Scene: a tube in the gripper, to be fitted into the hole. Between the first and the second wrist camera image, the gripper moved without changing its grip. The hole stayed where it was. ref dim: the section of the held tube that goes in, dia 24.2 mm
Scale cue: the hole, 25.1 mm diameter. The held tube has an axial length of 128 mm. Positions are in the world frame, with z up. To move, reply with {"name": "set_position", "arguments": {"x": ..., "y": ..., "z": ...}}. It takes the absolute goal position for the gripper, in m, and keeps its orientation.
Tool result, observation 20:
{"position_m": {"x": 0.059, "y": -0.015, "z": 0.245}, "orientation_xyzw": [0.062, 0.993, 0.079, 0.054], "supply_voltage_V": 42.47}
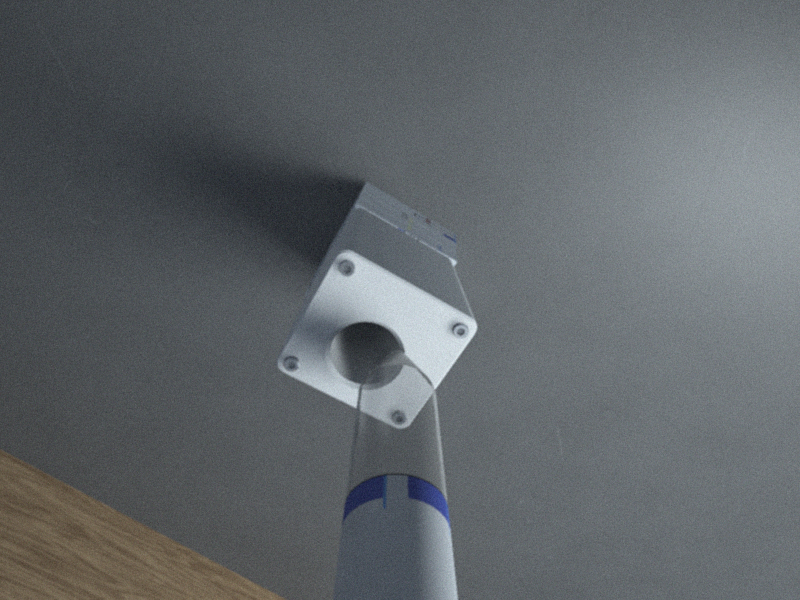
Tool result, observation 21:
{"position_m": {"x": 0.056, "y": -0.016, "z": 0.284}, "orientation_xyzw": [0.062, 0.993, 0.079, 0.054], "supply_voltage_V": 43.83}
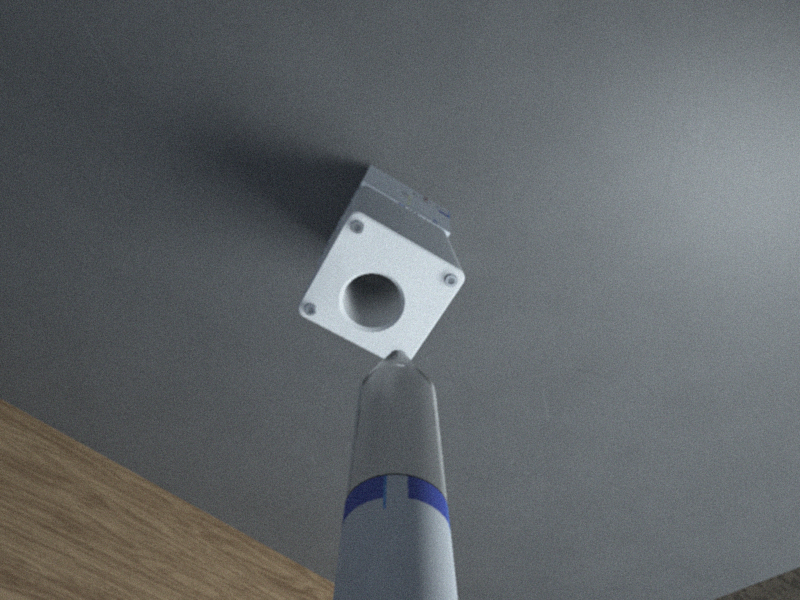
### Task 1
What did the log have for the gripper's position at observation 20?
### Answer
{"x": 0.059, "y": -0.015, "z": 0.245}
